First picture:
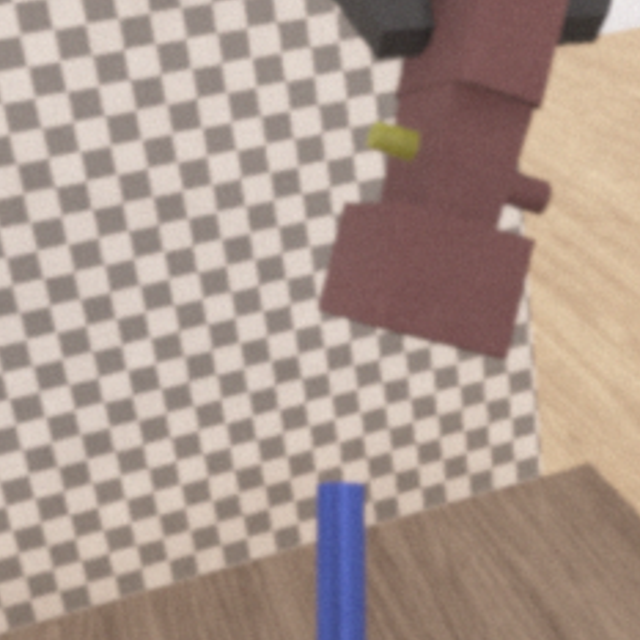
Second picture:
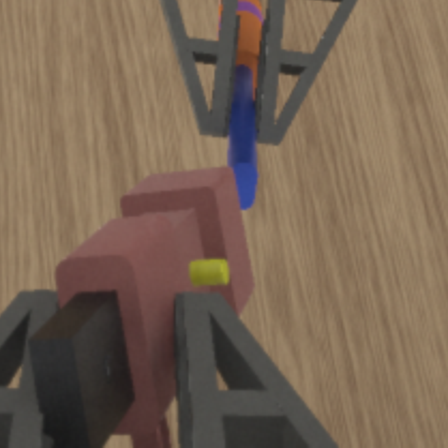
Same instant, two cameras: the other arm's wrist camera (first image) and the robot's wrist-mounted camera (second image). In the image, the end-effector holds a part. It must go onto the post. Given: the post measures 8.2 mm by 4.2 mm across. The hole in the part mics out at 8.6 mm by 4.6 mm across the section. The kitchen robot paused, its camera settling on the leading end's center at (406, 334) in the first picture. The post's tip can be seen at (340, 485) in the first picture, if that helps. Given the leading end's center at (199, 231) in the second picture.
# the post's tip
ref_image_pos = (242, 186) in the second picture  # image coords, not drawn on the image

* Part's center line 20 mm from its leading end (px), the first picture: (458, 122)
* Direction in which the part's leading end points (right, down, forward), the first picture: [-0.25, 0.96, -0.10]
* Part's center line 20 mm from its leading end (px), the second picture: (154, 286)
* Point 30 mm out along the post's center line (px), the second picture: (244, 321)
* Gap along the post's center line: 13.2 mm
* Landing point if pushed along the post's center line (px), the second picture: (203, 181)
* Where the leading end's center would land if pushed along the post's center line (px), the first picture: (410, 485)
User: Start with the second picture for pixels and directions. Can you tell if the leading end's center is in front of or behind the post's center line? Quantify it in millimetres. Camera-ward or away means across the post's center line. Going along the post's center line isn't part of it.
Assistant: 0.5 mm in front
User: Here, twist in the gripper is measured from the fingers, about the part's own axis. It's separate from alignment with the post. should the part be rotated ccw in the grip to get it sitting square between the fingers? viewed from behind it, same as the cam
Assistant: no
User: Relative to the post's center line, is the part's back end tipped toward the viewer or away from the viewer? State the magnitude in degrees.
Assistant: 14° toward
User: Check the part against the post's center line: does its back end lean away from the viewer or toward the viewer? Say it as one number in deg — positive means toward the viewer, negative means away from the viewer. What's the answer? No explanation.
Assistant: 14
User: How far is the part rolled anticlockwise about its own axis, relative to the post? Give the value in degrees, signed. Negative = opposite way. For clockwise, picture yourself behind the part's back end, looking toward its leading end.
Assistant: 20
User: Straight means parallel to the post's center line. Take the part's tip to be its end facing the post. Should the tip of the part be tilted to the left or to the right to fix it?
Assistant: The tip should be tilted to the left.
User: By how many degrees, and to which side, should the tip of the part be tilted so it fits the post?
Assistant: 13° to the left
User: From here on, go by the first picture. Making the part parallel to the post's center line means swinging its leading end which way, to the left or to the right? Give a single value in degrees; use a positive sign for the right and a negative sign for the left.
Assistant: 15
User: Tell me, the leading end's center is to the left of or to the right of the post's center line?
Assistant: Right
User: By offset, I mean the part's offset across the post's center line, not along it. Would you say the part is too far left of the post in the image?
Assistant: No
